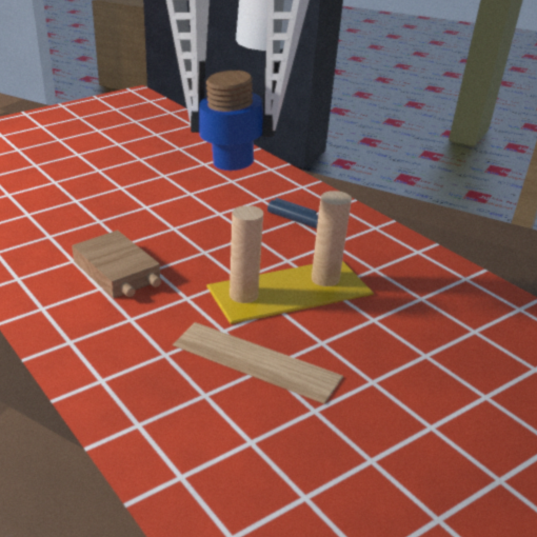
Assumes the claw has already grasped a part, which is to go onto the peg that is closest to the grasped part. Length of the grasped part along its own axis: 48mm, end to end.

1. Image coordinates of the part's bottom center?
[233, 161]
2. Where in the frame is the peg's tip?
[247, 212]
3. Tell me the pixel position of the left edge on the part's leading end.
[213, 162]
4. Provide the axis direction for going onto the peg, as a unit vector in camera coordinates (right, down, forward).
[0.02, 0.79, 0.62]
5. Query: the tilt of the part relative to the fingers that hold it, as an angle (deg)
17 deg
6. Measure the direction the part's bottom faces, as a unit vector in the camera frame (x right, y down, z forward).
[0.10, 0.77, 0.63]
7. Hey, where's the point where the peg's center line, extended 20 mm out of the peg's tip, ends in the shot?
[249, 181]
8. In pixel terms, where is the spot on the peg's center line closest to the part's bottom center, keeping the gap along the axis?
[250, 168]
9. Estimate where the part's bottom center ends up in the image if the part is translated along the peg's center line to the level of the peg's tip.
[232, 205]
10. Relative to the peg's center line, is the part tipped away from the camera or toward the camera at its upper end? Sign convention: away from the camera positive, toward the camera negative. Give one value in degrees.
-2
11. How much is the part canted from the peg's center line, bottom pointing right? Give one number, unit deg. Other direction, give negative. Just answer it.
+5
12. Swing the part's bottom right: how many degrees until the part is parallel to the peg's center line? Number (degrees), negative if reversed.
-5
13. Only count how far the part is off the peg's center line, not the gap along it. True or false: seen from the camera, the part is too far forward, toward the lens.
False
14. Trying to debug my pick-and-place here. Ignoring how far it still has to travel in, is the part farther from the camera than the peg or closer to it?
Farther
